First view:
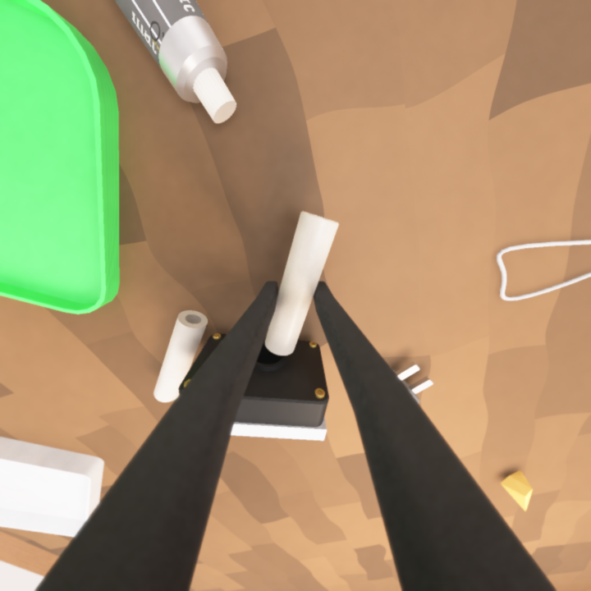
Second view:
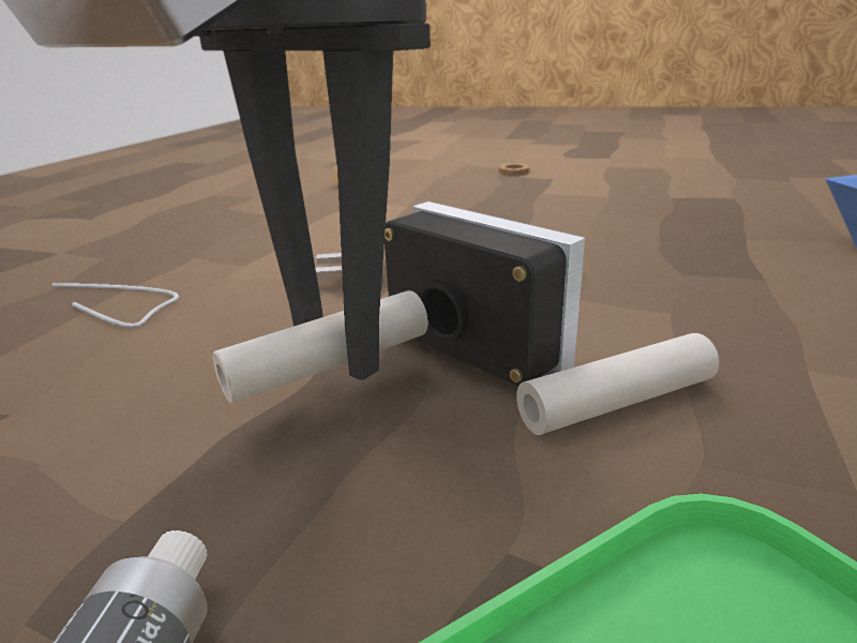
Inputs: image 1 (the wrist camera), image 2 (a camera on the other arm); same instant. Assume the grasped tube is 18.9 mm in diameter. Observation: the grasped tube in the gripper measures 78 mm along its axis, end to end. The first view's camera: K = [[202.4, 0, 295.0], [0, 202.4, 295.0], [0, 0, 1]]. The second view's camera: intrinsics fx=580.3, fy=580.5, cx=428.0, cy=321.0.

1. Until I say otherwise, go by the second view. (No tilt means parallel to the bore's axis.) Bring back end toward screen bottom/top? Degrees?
Toward screen bottom, 5°
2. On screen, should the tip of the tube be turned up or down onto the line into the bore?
up
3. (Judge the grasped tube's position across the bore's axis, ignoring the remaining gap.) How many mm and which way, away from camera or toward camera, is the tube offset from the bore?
5.6 mm away from the camera.
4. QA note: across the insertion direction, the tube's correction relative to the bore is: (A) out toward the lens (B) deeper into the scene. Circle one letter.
A
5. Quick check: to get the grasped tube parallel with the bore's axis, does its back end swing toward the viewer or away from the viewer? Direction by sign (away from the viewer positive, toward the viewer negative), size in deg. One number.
-8
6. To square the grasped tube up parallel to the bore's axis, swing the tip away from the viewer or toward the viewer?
Away
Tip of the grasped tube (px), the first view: (279, 344)
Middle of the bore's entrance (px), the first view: (268, 352)
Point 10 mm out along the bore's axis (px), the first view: (269, 339)
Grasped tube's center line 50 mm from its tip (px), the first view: (303, 271)
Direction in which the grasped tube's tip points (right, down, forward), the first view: [-0.28, 0.88, 0.40]
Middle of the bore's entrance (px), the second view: (438, 313)
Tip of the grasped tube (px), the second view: (414, 313)
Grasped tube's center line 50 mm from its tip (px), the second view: (299, 352)
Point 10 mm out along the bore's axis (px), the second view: (421, 321)
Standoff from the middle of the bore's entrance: 7.0 mm
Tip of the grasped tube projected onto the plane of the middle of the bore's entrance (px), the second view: (426, 307)
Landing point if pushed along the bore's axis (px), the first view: (278, 353)
